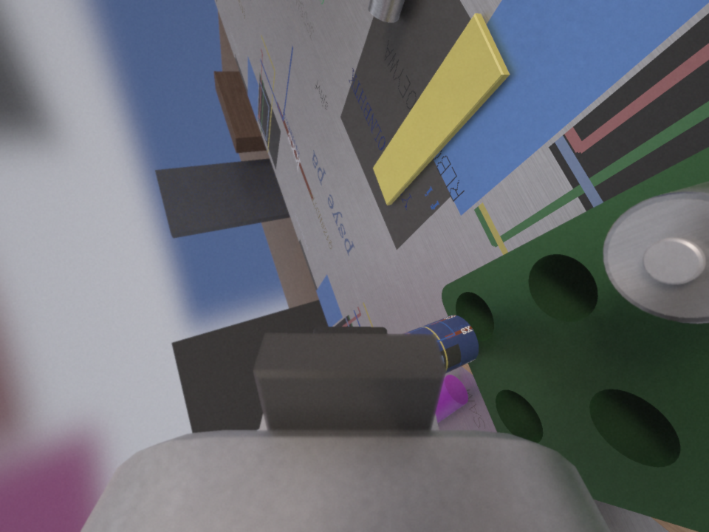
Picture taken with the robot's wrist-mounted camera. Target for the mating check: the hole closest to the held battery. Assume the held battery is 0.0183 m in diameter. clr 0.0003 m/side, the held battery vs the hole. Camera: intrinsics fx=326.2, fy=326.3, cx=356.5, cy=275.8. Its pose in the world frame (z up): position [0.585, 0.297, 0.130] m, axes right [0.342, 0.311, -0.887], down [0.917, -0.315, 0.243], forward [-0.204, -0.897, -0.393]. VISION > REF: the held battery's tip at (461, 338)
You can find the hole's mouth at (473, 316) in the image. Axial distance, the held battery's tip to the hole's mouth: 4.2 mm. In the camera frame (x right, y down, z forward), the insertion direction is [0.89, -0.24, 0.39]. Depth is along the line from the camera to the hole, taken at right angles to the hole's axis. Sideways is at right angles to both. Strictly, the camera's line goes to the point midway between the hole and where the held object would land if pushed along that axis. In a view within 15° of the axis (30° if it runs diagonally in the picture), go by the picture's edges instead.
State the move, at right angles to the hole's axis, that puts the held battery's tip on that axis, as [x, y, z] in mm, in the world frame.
[-6.0, 6.6, 0.0]
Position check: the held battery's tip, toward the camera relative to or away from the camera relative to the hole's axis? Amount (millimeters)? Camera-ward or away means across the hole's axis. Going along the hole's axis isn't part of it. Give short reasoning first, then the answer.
Tip at (461, 338), hole at (473, 316)
Gap along the axis ≈ 4.2 mm
Pushed straight in, it lands at (469, 334)
Its miss has a component of 11.8 px away from the camera
Scale that way ≈ 1.7 px/mm
Offset = 11.8 / 1.7 = 6.9 mm
Answer: 6.9 mm away
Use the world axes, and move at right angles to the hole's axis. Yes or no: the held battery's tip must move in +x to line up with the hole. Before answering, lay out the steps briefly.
Move down in the image ≈ -5.6 mm, along [1.00, 0.07, 0.00]
Move away from the camera ≈ -6.9 mm, along [0.07, -1.00, 0.00]
x: -5.6 × 1.0 + -6.9 × 0.07 = -6.1 mm
Answer: no
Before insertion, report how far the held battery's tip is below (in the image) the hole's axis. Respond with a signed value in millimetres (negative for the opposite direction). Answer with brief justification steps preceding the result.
Tip at (461, 338), hole at (473, 316)
Gap along the axis ≈ 4.2 mm
Pushed straight in, it lands at (469, 334)
Its miss has a component of 15.3 px down in the image
Scale that way ≈ 2.75 px/mm
Offset = 15.3 / 2.75 = 5.6 mm
Answer: 5.6
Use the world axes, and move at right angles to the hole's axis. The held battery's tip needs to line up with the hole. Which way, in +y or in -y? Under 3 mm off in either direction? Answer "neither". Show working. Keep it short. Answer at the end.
Move down in the image ≈ -5.6 mm, along [1.00, 0.07, 0.00]
Move away from the camera ≈ -6.9 mm, along [0.07, -1.00, 0.00]
y: -5.6 × 0.07 + -6.9 × -1.0 = 6.5 mm
Answer: +y
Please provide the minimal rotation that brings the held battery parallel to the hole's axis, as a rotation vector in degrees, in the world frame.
[0, 0, 0]
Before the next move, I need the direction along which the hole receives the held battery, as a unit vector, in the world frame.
[0.00, 0.00, -1.00]
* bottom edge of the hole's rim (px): (485, 340)
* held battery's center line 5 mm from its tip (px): (450, 342)
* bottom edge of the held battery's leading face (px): (471, 361)
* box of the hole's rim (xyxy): [455, 292, 493, 340]
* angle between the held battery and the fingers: 63°
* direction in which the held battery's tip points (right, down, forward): [0.89, -0.24, 0.39]
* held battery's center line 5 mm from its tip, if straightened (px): (450, 342)
